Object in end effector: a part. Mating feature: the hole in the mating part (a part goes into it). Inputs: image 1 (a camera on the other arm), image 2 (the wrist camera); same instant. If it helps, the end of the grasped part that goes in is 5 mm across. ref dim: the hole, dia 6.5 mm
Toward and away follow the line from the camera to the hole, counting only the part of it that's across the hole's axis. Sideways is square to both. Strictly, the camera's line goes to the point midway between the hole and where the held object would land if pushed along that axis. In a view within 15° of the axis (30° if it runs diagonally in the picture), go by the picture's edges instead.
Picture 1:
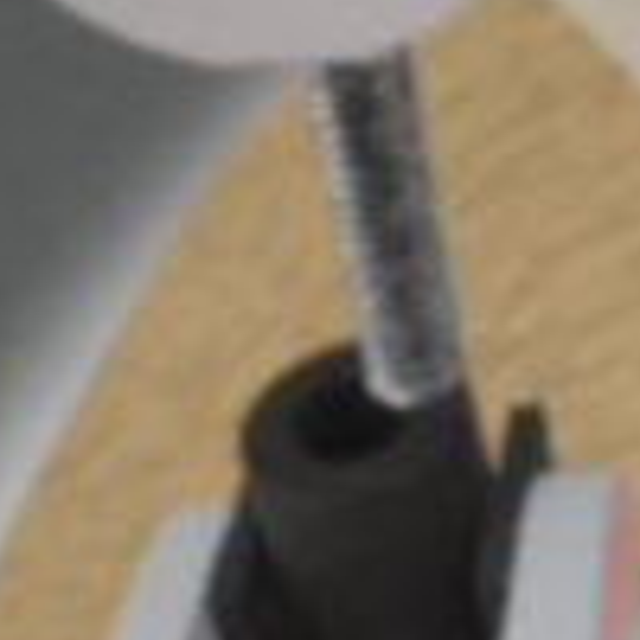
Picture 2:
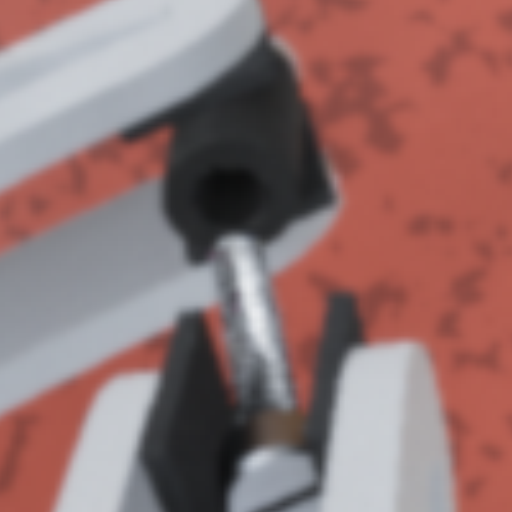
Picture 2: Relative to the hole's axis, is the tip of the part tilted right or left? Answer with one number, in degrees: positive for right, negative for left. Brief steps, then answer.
Tip at (238, 257)
30 mm back along its center line: (280, 467)
If it were straight, that would be at (228, 481)
The difference has a component of 51.6 px right
At about 13.6 px/mm, that's 51.6 / 13.6 = 3.8 mm
Its rear end leans asin(3.8 / 30) = 7° that way, so its tip points left
Final answer: -7
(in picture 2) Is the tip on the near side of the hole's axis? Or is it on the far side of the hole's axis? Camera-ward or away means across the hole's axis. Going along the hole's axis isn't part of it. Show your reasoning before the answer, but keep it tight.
Picture 2: tip at (238, 257), hole at (229, 198)
Picture 1: tip at (419, 376), hole at (351, 413)
Let g be the gap along the axis, d the offset away from picture 2's camera, and s the offset to the right in picture 2
s ≈ 1.2 mm
In picture 2 it looks 5.2 mm out along the axis: 0.51 g + 0.86 d - 0.01 s = 5.2
In picture 1 it looks 0.6 mm out along the axis: 0.76 g - 0.49 d + 0.43 s = 0.6
Solving: g = 2.9 mm, d = 4.3 mm
Final answer: Far side
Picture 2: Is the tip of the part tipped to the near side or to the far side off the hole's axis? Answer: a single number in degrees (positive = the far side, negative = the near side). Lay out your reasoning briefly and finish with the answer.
If it were straight, the part would be seen about 33° from end-on
It's seen about 31° from end-on
Its rear end leans 33 - 31 = 2° to the near side, so its tip points to the far side
Final answer: 2
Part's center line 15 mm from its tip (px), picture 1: (366, 103)
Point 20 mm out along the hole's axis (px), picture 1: (250, 89)
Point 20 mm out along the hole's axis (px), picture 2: (220, 329)
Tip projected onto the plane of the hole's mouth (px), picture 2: (239, 240)
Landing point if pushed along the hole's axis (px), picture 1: (431, 418)
